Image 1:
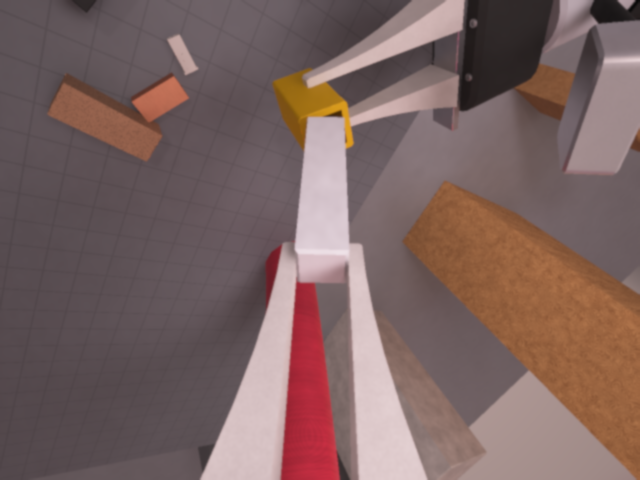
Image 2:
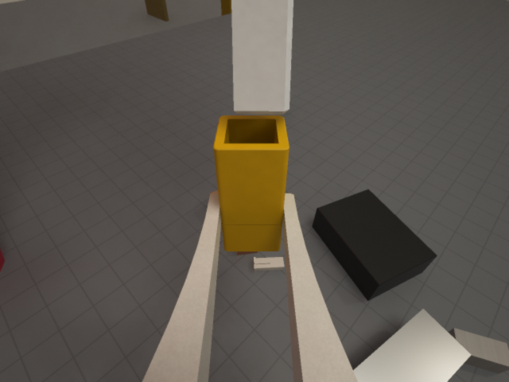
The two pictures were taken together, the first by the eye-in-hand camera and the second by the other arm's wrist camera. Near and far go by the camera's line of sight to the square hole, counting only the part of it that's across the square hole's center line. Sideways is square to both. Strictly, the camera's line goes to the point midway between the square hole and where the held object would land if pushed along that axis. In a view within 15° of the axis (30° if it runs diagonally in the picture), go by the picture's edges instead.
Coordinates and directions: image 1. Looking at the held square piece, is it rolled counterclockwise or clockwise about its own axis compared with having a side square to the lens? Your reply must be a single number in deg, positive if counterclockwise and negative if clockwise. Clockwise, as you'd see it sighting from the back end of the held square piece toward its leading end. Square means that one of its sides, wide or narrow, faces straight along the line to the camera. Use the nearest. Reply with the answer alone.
1

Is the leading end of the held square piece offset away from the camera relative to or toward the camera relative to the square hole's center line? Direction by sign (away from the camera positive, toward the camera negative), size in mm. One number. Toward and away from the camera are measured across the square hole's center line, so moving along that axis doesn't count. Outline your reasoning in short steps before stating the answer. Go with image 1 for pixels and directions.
Image 1: leading end at (325, 132), square hole at (327, 133)
Image 2: leading end at (263, 112), square hole at (251, 130)
Let g be the gap along the axis, d the offset away from image 1's camera, and s the offset to the right in image 1
s ≈ -0.5 mm
In image 1 it looks -1.0 mm out along the axis: 0.54 g + 0.84 d = -1.0
In image 2 it looks 6.9 mm out along the axis: 0.88 g - 0.18 d - 0.43 s = 6.9
Solving: g = 6.5 mm, d = -5.4 mm
=> -5.4

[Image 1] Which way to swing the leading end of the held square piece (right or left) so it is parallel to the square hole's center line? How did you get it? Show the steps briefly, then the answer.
Leading end at (325, 132)
50 mm back along its center line: (324, 190)
If it were straight, that would be at (363, 179)
The difference has a component of 37.4 px left
At about 2.23 px/mm, that's 37.4 / 2.23 = 16.8 mm
Its back end leans asin(16.8 / 50) = 20° that way, so its leading end points right
=> left

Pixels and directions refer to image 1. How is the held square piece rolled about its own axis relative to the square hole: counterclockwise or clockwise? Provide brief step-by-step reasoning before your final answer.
Across its leading end, its midline runs from (310, 131) to (341, 132)
Matched to the square hole, that would run from (310, 134) to (340, 129)
So it's rolled about 12° clockwise
=> clockwise
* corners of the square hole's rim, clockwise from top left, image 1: (306, 122), (341, 109), (347, 142), (314, 155)
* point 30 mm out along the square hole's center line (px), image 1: (347, 158)
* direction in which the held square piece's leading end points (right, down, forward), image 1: [0.03, -0.73, 0.68]
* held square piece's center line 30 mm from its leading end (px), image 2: (264, 28)
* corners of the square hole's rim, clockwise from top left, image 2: (227, 119), (275, 119), (278, 143), (223, 143)
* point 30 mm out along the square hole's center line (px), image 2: (250, 51)
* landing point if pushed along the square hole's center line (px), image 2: (262, 127)
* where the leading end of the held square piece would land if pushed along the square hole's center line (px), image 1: (321, 127)
